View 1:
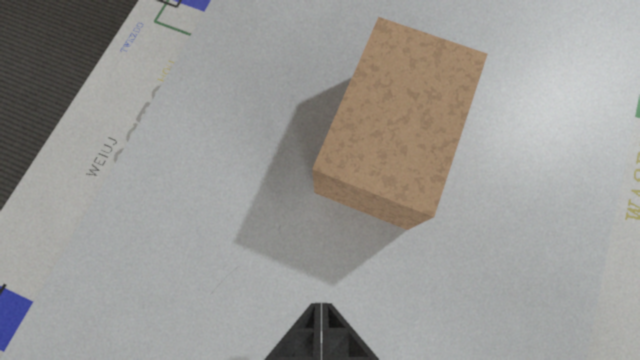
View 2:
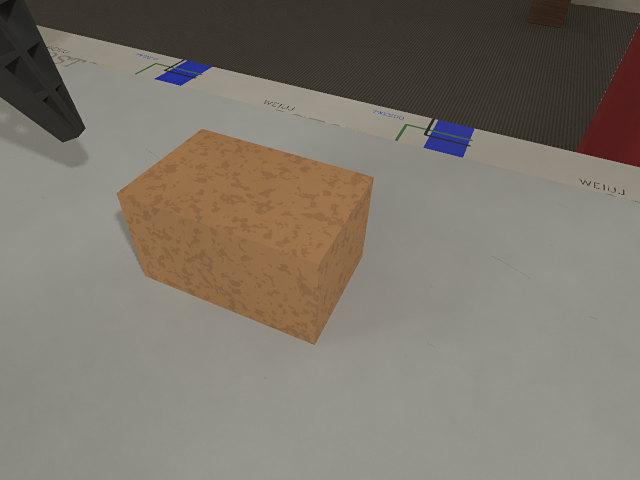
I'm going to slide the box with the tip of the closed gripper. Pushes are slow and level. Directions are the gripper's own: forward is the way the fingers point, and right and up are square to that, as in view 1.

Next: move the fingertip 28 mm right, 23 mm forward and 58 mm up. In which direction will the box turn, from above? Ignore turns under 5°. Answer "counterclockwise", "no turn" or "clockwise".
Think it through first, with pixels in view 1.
The push goes from (321, 313) to (386, 156).
In view 1, it goes mostly up.
The center of mass is at (393, 129). Projected to the push's height, it's at (401, 113).
The push's line passes through the center of mass.
Pushing up, through the center of mass, slides it with almost no turn.
Answer: no turn

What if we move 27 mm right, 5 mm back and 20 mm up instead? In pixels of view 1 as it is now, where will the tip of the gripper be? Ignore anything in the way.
(398, 266)

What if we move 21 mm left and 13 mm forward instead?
(270, 298)

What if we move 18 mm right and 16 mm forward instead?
(364, 294)

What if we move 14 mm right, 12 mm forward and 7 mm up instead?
(355, 281)

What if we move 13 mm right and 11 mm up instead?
(356, 284)
